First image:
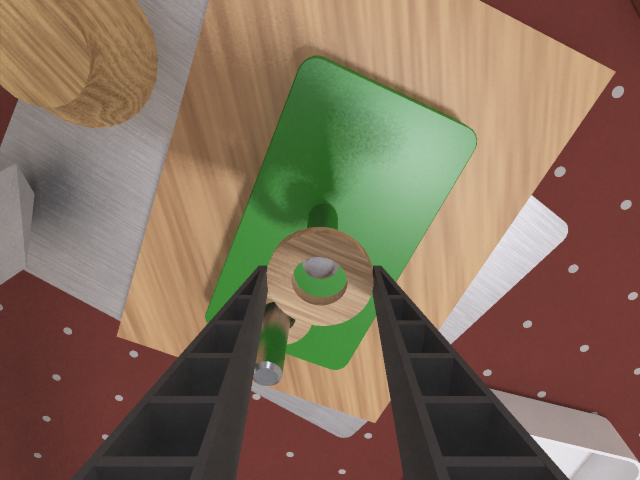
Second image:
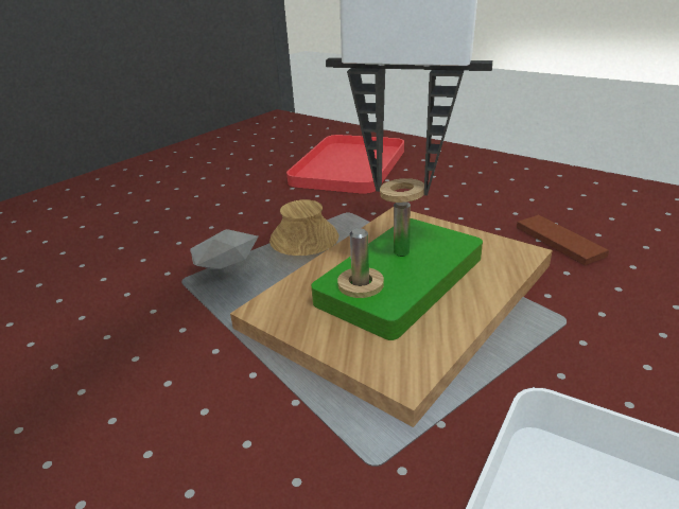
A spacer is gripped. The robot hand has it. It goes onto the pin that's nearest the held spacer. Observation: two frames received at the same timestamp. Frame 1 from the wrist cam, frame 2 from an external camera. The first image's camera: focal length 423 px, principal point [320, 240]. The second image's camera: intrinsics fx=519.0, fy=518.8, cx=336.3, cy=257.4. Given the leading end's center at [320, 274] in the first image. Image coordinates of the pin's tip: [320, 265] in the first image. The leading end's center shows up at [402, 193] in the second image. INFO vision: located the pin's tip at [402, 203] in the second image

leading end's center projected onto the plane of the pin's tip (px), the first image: [321, 262]
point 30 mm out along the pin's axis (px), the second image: [402, 170]
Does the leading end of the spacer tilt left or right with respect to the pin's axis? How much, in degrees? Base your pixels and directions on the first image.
right, 3.7°
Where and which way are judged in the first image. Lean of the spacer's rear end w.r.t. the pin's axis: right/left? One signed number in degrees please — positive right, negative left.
-3.7
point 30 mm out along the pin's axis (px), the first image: [318, 309]
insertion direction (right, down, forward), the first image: [0.02, -0.43, 0.90]
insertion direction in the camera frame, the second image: [0.06, 0.86, 0.51]
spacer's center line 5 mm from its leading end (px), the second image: [402, 187]
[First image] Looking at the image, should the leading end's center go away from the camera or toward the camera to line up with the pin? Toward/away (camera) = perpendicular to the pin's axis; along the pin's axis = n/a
away
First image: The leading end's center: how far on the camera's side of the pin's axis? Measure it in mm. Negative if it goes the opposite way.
1.3
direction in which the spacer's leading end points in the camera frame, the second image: [0.12, 0.86, 0.50]
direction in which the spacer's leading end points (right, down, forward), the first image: [0.09, -0.43, 0.90]
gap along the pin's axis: 8.9 mm
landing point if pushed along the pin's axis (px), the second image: [402, 202]
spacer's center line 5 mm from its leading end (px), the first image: [319, 281]
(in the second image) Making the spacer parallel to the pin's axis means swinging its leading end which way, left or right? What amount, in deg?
left, 3.7°
